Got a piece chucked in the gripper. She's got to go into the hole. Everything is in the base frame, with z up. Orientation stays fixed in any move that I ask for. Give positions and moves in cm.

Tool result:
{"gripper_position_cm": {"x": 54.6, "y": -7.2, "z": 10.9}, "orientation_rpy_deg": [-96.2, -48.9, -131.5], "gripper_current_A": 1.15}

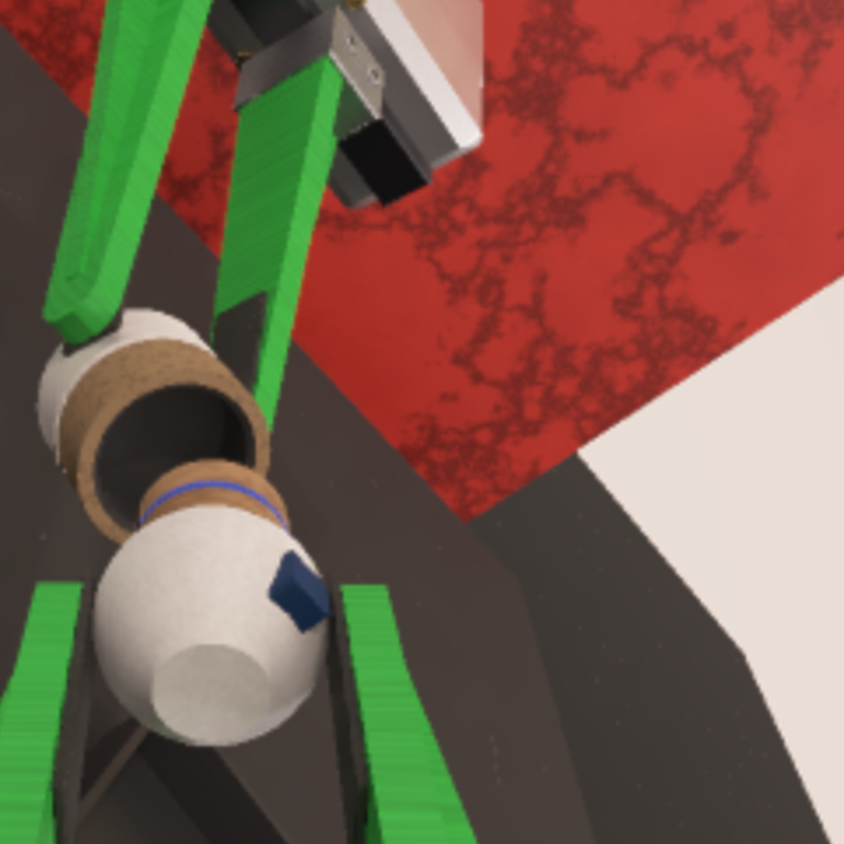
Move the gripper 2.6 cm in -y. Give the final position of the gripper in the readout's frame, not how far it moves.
{"x": 54.6, "y": -9.8, "z": 10.9}
